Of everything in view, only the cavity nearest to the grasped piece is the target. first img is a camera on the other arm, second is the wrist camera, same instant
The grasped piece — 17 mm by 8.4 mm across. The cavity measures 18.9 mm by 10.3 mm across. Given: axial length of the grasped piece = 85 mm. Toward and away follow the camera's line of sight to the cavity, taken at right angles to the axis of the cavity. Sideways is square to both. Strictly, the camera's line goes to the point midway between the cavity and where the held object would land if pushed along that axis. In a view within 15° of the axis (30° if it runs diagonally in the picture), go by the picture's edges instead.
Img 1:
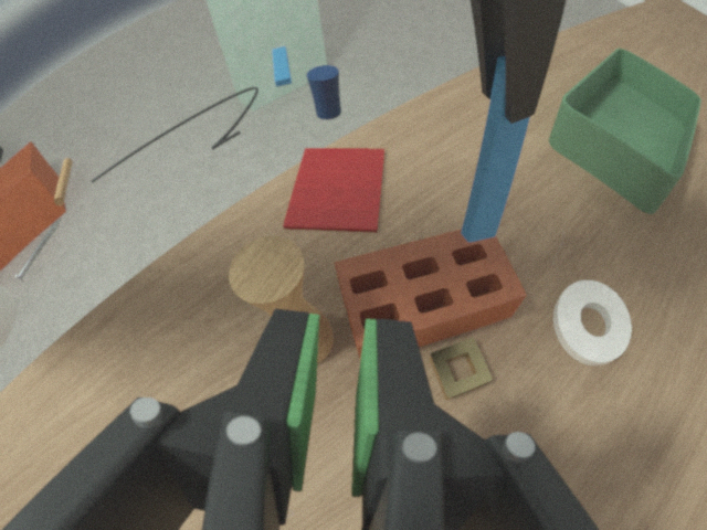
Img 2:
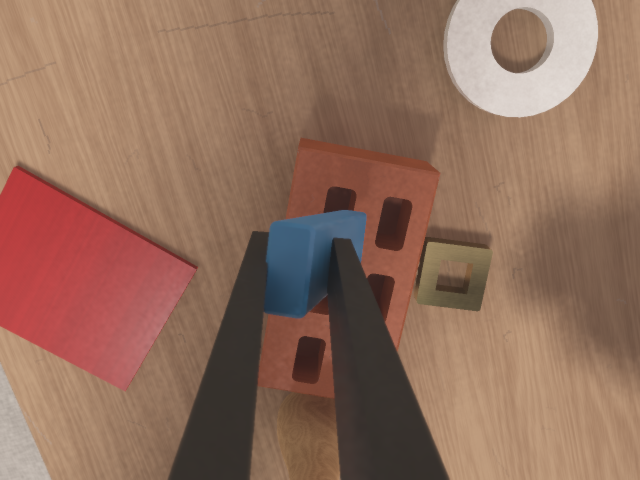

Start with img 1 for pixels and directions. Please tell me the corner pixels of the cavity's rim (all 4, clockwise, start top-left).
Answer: [450, 251], [480, 242], [488, 257], [457, 266]
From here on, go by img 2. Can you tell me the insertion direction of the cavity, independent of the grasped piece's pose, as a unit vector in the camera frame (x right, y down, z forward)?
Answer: [0.00, -0.27, 0.96]
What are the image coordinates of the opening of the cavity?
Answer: [338, 214]
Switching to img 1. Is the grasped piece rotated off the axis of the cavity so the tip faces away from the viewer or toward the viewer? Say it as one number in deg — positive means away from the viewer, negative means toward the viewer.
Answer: -15
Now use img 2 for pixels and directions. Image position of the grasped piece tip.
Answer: [350, 237]
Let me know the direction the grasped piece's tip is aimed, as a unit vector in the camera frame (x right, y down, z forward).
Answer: [0.18, -0.07, 0.98]
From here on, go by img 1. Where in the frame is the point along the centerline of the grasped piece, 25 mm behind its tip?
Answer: [490, 192]
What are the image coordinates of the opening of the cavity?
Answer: [469, 254]
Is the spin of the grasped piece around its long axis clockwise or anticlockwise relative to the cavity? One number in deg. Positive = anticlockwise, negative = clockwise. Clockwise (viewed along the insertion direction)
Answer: 5
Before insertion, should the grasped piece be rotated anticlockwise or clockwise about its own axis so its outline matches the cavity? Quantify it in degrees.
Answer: 5° clockwise
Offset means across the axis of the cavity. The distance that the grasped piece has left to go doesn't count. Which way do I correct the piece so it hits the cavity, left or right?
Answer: left
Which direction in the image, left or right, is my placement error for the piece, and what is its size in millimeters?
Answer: Right, 1.1 mm
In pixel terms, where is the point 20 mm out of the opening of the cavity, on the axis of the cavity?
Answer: [476, 232]
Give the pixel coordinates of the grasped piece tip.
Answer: [478, 235]
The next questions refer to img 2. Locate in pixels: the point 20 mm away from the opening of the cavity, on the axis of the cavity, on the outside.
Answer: [339, 228]
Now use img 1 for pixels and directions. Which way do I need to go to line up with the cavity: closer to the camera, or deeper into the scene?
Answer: Deeper into the scene.
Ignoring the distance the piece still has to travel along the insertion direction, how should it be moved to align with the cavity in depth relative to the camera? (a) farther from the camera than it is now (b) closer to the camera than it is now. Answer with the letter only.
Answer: a
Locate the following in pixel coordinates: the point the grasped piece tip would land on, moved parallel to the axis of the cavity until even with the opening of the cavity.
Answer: [469, 260]
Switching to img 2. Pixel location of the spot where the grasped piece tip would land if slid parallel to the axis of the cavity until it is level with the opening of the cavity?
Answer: [347, 220]
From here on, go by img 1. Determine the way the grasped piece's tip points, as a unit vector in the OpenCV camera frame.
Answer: [-0.02, 0.72, 0.70]
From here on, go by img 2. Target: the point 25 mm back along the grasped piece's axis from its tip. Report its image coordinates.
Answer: [338, 243]
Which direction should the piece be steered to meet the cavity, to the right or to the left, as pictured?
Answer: It should be steered to the left.
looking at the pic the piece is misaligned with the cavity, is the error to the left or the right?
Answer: to the right
